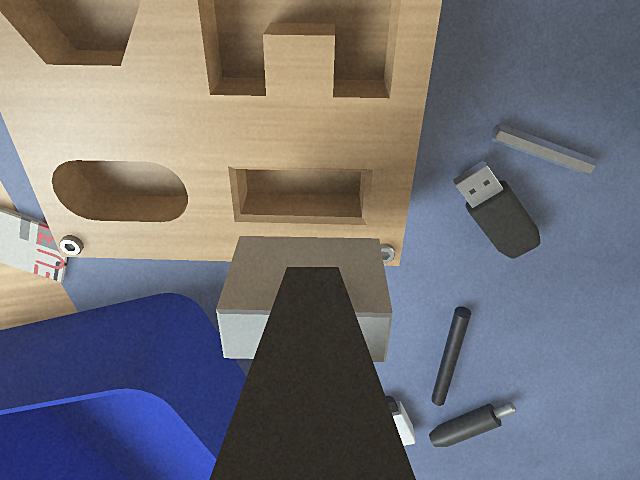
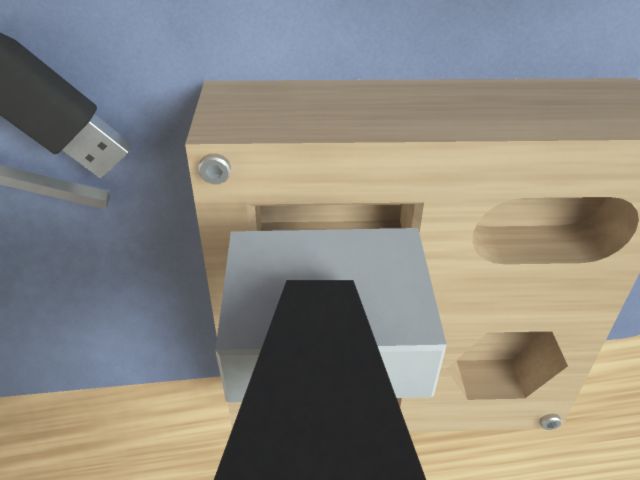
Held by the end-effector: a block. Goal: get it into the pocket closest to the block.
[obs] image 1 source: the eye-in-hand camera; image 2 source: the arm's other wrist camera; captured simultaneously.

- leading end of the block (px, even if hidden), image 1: (309, 258)
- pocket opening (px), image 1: (300, 196)
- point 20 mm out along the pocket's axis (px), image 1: (296, 237)
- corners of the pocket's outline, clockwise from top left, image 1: (234, 171), (366, 174), (362, 220), (239, 217)
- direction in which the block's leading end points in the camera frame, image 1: [0.03, -0.54, 0.84]
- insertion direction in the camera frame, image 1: [0.03, -0.58, 0.81]
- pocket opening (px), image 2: (334, 235)
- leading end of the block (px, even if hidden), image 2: (324, 254)
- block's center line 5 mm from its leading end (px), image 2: (325, 272)
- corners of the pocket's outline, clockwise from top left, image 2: (254, 210), (416, 208), (408, 258), (258, 261)
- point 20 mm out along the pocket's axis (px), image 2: (340, 296)
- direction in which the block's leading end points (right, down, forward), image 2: [-0.03, -0.67, 0.74]
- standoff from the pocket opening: 17.1 mm
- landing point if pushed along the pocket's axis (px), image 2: (321, 204)
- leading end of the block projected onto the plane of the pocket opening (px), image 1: (311, 222)
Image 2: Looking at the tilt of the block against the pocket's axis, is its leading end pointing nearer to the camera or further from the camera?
nearer
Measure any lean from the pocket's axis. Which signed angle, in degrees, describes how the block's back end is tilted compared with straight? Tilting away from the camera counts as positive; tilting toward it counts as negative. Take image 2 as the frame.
+2.8°
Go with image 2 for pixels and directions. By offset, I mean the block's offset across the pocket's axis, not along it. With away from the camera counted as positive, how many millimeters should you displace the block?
9.1 mm
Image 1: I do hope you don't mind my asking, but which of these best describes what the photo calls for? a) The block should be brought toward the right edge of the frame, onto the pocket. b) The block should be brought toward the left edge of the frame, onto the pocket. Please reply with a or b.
b
